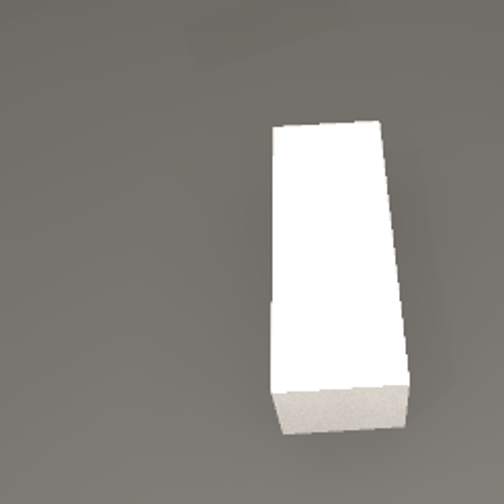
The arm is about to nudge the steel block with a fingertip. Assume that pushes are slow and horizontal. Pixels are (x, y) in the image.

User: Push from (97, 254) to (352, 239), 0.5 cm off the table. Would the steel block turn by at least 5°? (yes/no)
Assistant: yes

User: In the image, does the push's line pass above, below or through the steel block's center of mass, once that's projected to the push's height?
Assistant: Above it
